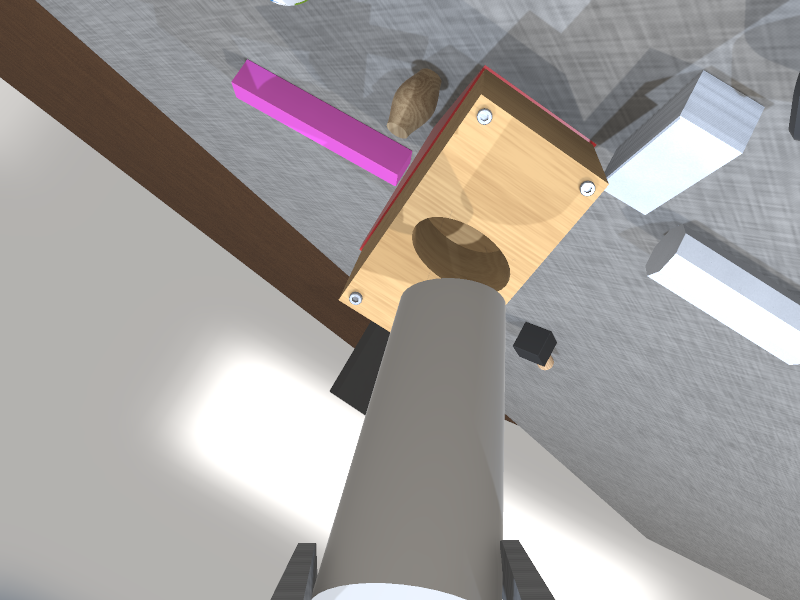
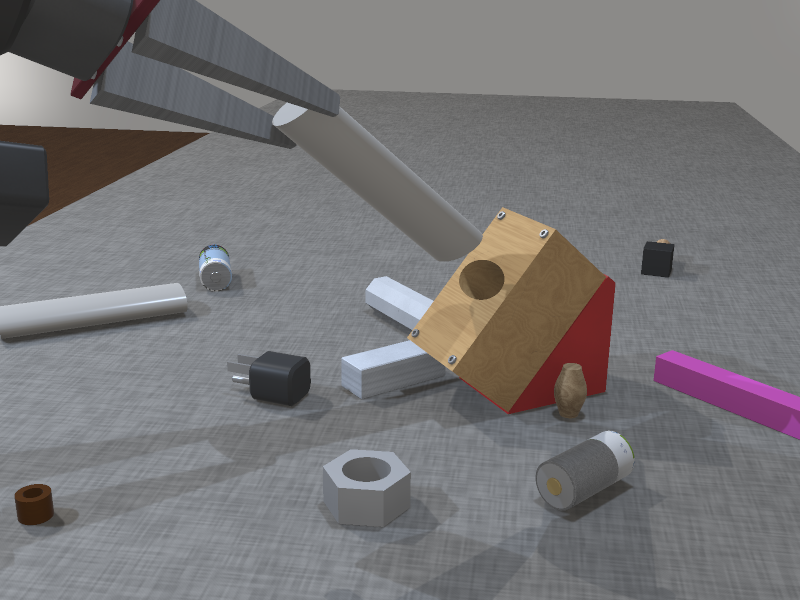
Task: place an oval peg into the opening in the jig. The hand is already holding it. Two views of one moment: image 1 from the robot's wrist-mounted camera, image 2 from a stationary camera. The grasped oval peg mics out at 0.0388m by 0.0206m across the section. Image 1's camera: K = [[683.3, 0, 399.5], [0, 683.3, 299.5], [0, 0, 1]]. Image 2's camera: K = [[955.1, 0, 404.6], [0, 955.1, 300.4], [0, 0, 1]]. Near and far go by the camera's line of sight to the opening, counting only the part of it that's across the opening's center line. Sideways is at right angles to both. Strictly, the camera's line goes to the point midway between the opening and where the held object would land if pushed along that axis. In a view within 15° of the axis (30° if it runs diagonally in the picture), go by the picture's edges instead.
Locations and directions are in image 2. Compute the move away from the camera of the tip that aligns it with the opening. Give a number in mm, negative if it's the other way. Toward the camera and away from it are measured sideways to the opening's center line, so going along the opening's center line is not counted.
-3.6
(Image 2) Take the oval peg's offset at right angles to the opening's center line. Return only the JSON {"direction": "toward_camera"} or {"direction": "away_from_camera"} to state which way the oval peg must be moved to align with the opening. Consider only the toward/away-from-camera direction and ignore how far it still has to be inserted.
{"direction": "toward_camera"}
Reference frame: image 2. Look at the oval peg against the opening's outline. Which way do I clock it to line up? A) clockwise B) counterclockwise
A
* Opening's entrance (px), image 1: (461, 256)
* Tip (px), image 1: (452, 303)
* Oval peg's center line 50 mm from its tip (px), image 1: (440, 381)
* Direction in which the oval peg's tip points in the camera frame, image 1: [0.14, -0.47, 0.87]
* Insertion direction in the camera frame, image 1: [0.14, -0.47, 0.87]
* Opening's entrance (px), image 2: (481, 279)
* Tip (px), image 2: (457, 245)
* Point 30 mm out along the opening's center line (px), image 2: (449, 253)
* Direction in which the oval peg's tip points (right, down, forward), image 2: [0.66, 0.51, 0.55]
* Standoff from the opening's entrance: 26.5 mm
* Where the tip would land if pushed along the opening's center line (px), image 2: (485, 269)
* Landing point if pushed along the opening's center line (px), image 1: (457, 272)
